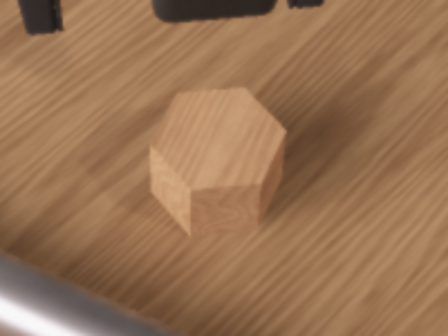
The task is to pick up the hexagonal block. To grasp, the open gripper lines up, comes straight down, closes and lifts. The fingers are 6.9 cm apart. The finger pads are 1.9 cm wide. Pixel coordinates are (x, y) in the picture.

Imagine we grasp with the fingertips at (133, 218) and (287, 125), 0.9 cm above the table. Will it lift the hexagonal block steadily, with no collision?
Yes
